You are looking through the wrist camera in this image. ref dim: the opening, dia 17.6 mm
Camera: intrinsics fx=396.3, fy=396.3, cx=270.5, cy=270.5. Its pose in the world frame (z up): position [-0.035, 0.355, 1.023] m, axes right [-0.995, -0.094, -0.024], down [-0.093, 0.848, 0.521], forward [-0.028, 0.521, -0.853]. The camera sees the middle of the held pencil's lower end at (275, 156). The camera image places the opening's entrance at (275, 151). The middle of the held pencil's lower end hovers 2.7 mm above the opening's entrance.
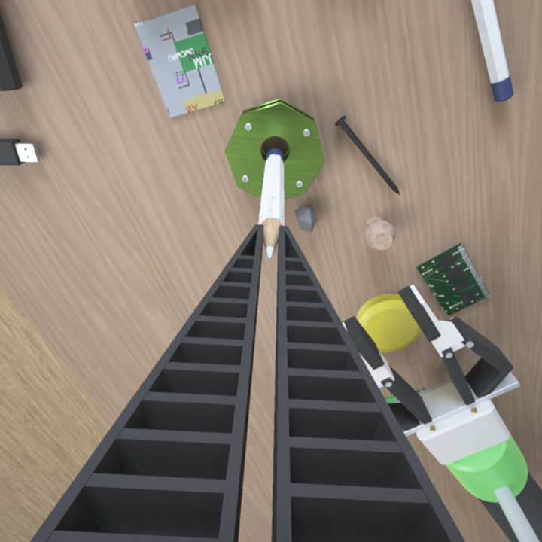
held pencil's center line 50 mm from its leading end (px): (273, 183)
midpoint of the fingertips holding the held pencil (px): (270, 236)
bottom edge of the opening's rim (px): (275, 165)
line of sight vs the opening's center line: 15°
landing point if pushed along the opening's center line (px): (275, 155)
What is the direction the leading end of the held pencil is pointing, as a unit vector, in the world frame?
[0.00, 0.00, -1.00]
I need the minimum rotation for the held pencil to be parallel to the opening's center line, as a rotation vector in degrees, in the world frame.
[0, 0, 0]
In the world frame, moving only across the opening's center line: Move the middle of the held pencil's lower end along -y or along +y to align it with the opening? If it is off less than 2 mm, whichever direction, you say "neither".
-y
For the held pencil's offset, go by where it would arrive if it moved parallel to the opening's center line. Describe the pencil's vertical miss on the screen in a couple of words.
Too far down
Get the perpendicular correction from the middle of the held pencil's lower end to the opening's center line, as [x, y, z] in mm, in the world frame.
[0.2, -2.7, 0.0]
